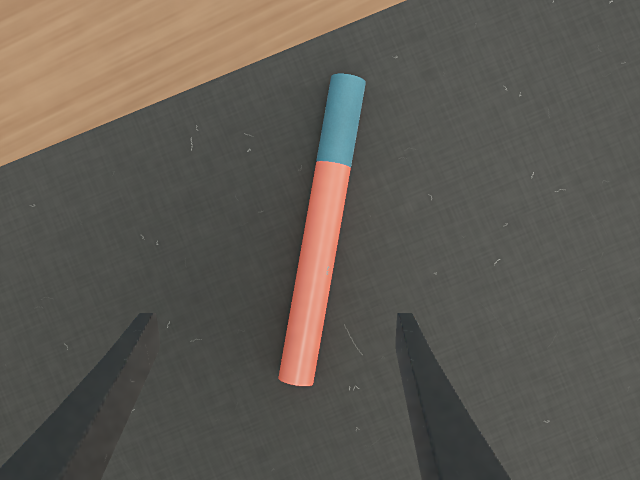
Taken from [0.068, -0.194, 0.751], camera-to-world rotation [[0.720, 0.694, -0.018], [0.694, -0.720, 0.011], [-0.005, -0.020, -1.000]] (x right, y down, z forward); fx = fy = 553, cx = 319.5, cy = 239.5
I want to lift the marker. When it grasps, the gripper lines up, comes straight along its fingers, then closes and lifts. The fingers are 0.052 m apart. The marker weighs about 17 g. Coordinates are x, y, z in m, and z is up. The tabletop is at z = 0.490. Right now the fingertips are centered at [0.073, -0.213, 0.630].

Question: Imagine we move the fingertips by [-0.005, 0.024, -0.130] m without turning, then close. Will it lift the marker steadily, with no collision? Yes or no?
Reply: Yes
